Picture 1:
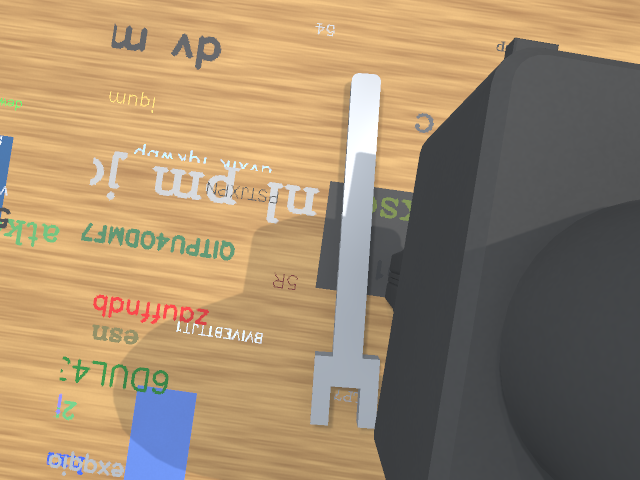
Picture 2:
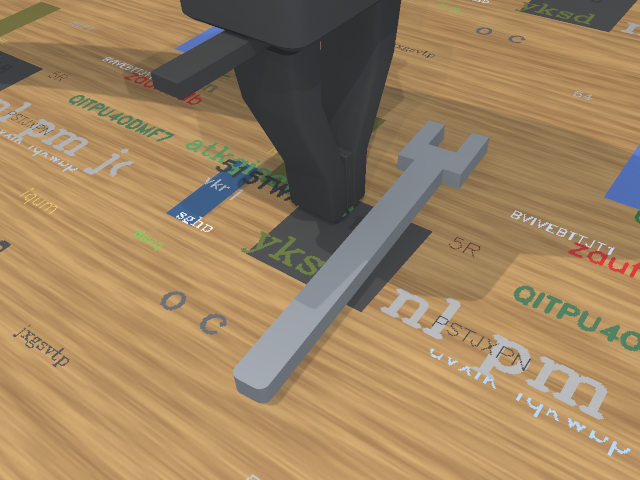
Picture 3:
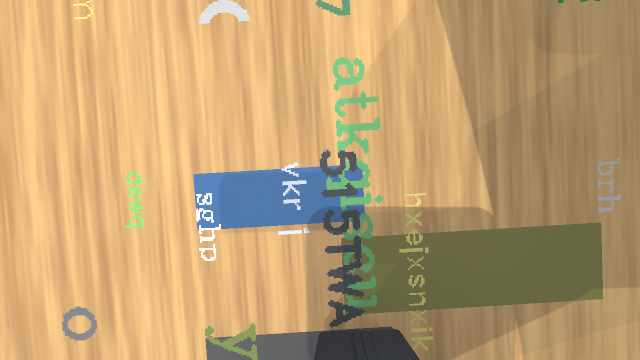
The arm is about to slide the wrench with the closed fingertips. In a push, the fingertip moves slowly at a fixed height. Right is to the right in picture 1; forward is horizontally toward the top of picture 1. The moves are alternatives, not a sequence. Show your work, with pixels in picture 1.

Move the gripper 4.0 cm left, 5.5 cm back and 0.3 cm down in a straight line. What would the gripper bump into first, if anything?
Path of the gripper's tip: (413, 280) to (326, 398)
Height above the table: 0.4 cm to 0.1 cm
After 1.8 cm, a finger hits the wrench at (363, 330).
Answer: The wrench

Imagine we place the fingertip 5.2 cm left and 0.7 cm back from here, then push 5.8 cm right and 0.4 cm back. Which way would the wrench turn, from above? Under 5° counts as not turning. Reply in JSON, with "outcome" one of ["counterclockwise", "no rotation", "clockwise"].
Center of mass: (353, 264)
Path: (299, 296) to (426, 305)
Looking along the push, its line passes 1.7 cm right of the center of mass.
Pushing on the right turns it counterclockwise.
Answer: {"outcome": "counterclockwise"}

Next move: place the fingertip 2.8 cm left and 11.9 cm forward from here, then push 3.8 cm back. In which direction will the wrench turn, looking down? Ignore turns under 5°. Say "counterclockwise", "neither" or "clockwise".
Center of mass: (353, 264)
Path: (351, 25) to (352, 107)
The line of the push goes through the center of mass.
That leaves almost no lever to turn it.
Answer: neither

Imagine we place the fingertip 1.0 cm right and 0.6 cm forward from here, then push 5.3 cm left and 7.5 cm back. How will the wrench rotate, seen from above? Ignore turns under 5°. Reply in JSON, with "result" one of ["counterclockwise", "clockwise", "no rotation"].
Center of mass: (353, 264)
Path: (434, 267) to (320, 432)
Looking along the push, its line passes 3.2 cm left of the center of mass.
Pushing on the left turns it clockwise.
Answer: {"result": "clockwise"}

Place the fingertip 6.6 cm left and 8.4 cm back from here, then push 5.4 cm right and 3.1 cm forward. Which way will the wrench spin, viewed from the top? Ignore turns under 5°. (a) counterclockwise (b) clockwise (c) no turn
Center of mass: (353, 264)
Path: (269, 466) to (387, 397)
Looking along the push, its line passes 6.0 cm right of the center of mass.
Pushing on the right turns it counterclockwise.
Answer: a

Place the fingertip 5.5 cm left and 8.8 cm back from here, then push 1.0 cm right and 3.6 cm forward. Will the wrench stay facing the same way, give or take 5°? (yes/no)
Center of mass: (353, 264)
Path: (292, 474) to (315, 394)
Looking along the push, its line passes 0.1 cm left of the center of mass.
That leaves almost no lever to turn it.
Answer: yes
